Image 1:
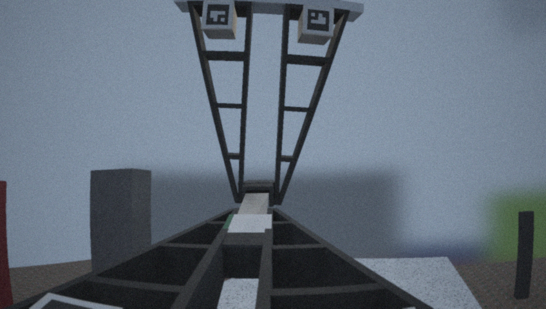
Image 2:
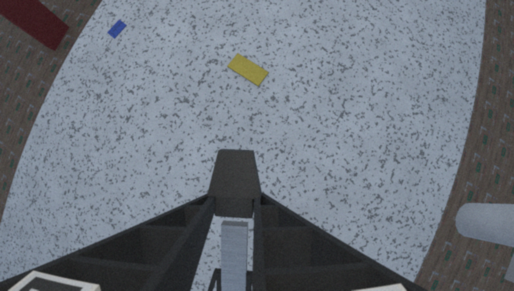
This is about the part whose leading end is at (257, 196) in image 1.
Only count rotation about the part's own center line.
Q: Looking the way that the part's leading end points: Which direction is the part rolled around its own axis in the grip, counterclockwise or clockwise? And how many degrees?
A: 4° clockwise
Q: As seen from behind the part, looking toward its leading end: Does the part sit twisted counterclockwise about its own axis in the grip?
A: no
